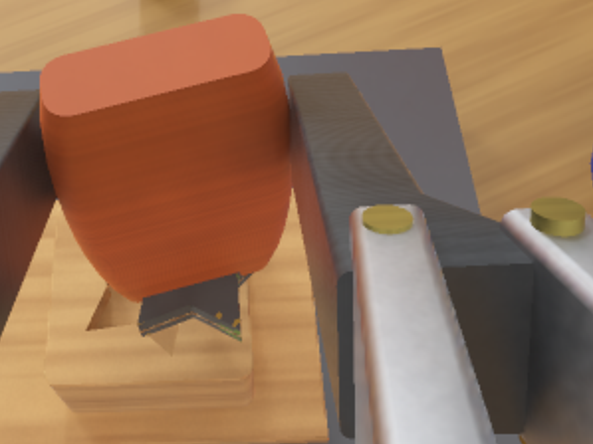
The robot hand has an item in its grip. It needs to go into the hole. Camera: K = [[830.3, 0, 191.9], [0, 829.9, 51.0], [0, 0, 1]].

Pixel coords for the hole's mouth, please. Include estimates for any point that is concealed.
[148, 283]

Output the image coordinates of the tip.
[197, 275]

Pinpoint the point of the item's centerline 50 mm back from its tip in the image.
[174, 162]

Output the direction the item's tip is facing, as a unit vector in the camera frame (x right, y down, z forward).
[0.07, 0.58, 0.81]

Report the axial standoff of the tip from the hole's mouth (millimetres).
13.3 mm

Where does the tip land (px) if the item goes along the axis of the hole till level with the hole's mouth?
[201, 297]

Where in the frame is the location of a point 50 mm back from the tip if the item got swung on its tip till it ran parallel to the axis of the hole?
[175, 161]

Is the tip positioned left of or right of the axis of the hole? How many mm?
right, 10.4 mm

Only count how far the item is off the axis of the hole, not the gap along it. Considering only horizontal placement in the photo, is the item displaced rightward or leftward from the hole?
It's displaced rightward.

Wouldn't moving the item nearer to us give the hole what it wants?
No

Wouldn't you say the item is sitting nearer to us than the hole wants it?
Yes

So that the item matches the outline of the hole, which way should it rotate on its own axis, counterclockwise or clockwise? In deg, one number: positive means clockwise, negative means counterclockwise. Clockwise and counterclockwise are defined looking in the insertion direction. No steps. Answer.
13

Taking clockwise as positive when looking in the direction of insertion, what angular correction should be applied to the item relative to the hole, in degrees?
13°
